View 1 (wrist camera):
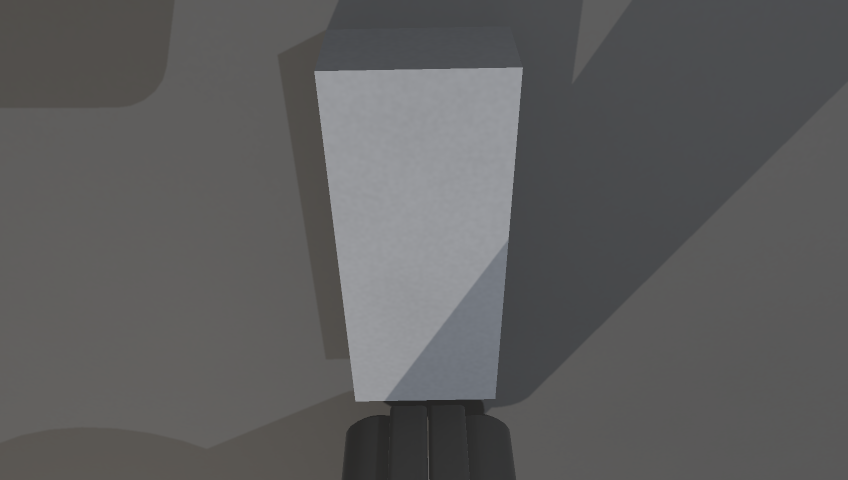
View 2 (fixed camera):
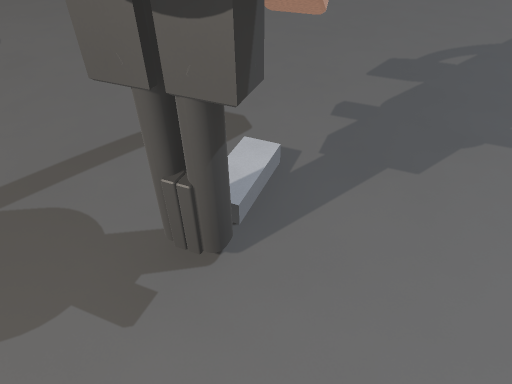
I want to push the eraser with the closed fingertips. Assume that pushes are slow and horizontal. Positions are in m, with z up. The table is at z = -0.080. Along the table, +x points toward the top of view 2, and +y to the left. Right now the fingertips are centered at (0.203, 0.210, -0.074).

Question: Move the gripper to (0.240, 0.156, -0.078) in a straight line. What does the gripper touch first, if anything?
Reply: The eraser
